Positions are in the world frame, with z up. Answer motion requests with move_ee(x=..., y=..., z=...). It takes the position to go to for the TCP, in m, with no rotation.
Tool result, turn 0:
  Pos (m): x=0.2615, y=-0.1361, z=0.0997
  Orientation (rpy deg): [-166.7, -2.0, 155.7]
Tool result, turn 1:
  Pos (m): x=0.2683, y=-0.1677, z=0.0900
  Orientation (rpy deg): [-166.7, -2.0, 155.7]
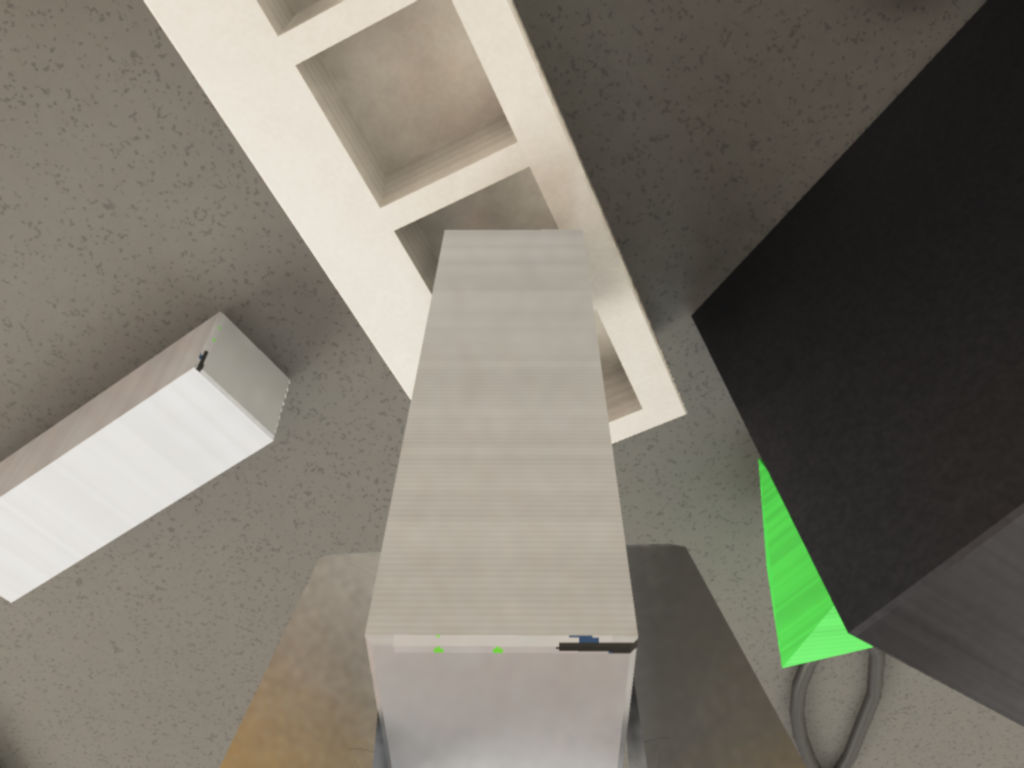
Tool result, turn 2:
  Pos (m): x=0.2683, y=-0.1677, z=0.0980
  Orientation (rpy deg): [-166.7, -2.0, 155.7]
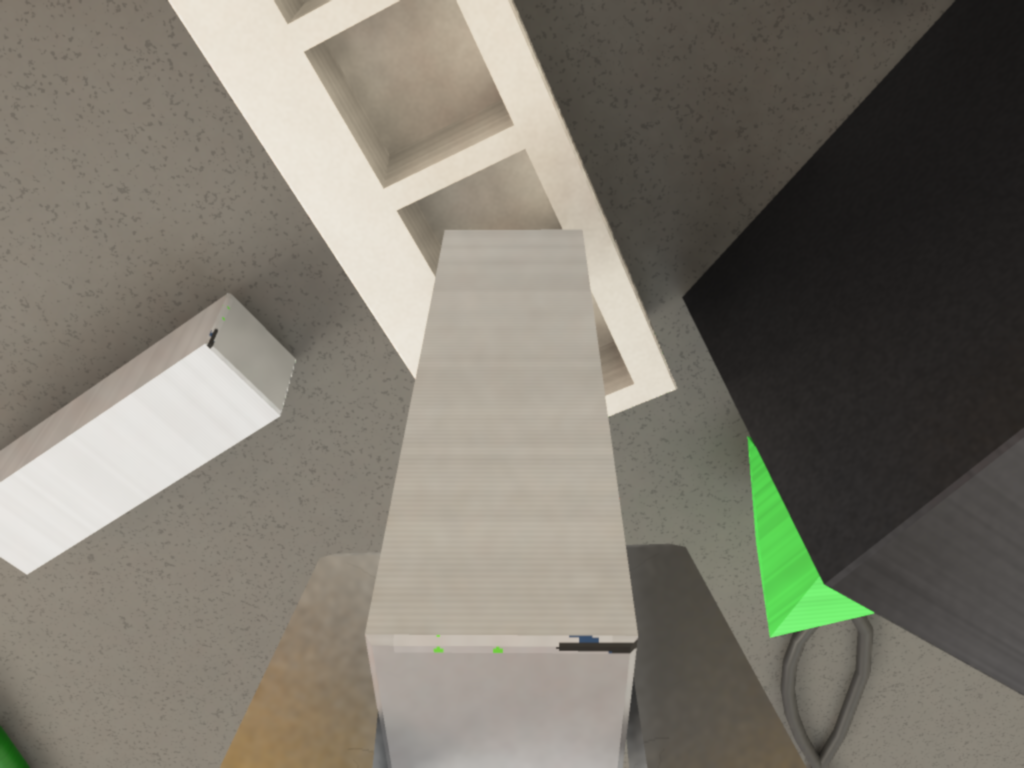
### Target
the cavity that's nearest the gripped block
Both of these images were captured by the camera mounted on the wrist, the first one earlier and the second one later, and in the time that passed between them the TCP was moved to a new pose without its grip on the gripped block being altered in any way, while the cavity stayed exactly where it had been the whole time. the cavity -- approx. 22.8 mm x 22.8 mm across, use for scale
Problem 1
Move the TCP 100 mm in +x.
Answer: move_ee(x=0.3683, y=-0.1677, z=0.0980)
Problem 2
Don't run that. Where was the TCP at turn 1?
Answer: x=0.2683, y=-0.1677, z=0.0900
